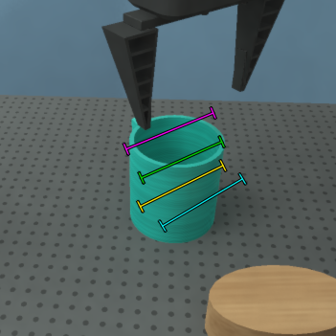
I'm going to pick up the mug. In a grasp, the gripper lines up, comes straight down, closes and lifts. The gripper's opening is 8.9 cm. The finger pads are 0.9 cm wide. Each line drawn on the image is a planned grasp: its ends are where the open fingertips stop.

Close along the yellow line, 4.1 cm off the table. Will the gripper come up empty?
No
